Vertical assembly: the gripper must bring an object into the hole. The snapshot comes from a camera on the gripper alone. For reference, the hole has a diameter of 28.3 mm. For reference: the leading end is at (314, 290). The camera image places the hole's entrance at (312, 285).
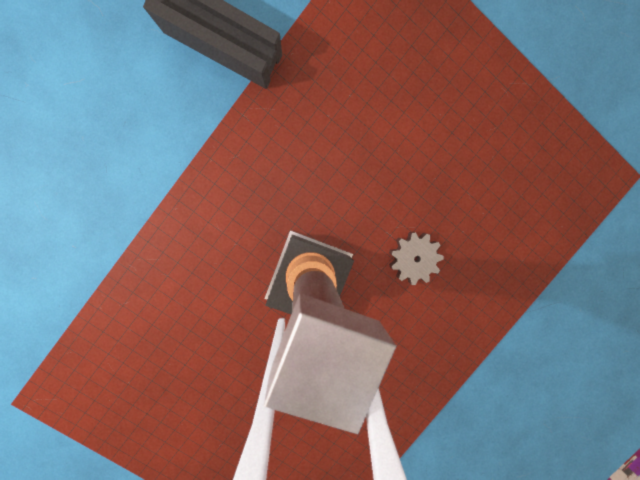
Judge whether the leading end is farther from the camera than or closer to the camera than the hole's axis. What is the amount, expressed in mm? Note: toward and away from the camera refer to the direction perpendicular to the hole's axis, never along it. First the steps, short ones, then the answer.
Leading end at (314, 290), hole at (312, 285)
Gap along the axis ≈ 26.8 mm
Pushed straight in, it lands at (312, 279)
Its miss has a component of 5.9 px closer to the camera
Scale that way ≈ 1.26 px/mm
Offset = 5.9 / 1.26 = 4.7 mm
Answer: closer, 4.7 mm
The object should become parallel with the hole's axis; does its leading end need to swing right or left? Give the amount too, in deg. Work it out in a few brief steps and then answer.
Leading end at (314, 290)
50 mm back along its center line: (319, 320)
If it were straight, that would be at (319, 320)
The difference has a component of 0.0 px left
At about 1.99 px/mm, that's 0.0 / 1.99 = 0.0 mm
Its tail end leans asin(0.0 / 50) = 0° that way
Answer: 0 degrees
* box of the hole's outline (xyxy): [293, 267, 330, 303]
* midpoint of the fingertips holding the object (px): (319, 322)
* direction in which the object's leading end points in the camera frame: [-0.08, -0.13, 0.99]
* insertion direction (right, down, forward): [-0.08, -0.13, 0.99]
